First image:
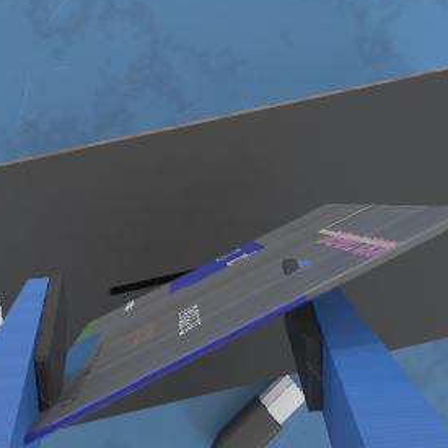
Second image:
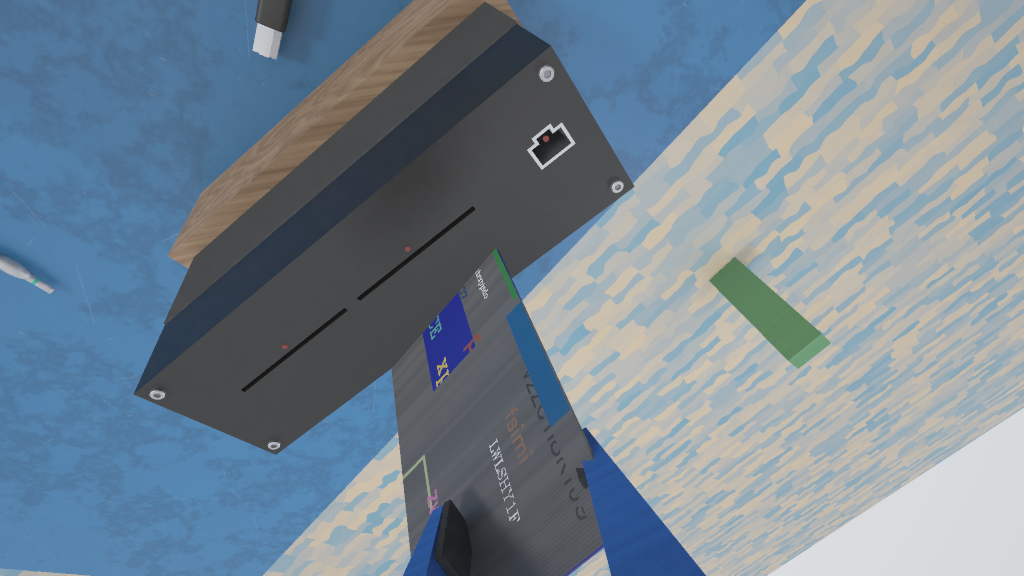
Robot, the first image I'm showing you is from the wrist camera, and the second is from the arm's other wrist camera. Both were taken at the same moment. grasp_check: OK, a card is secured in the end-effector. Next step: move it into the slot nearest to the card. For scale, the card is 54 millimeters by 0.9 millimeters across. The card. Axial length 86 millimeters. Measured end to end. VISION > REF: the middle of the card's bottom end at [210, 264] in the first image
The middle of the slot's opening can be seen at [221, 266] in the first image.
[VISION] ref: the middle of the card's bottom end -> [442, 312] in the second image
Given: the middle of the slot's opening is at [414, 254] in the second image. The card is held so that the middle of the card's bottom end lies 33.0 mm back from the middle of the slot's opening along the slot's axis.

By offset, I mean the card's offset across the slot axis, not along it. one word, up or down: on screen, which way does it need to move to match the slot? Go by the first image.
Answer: down

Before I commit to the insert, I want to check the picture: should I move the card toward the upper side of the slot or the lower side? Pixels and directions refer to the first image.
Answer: Move it toward the lower side in the picture.

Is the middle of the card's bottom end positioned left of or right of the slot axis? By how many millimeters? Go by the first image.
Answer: Left, 4.1 mm

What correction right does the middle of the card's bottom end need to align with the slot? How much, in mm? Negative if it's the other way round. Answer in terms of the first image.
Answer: 4.1

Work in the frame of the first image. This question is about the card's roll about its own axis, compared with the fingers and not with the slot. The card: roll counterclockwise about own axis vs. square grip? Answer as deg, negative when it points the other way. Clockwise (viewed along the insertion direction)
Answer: 22

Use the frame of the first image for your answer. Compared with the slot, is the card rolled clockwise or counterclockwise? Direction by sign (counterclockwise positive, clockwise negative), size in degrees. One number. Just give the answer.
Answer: 13

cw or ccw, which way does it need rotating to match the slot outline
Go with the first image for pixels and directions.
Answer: cw

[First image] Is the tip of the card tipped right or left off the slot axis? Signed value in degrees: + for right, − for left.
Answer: 0

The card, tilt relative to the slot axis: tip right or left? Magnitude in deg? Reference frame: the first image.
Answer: 0°
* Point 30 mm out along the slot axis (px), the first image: [230, 278]
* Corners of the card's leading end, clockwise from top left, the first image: [95, 319], [320, 206], [322, 210], [97, 324]
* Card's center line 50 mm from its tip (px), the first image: [225, 290]
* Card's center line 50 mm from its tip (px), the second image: [475, 445]
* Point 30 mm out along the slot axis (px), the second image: [424, 306]
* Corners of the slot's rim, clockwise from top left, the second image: [357, 297], [471, 206], [474, 210], [361, 300]
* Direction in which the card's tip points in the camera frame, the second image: [-0.27, -0.57, 0.78]
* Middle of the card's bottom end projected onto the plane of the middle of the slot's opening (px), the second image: [428, 255]
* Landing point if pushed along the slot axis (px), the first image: [204, 254]
